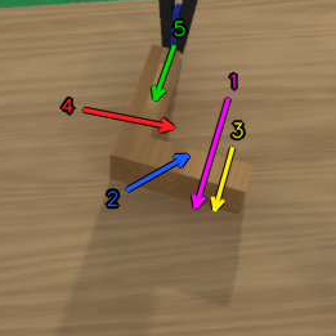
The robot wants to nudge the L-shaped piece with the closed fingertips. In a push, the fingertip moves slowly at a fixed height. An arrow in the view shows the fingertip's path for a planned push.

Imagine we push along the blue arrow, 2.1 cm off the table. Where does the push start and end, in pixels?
From [127, 189] to [186, 156]

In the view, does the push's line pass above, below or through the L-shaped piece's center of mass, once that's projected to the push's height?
Below it

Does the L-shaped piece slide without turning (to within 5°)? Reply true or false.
false
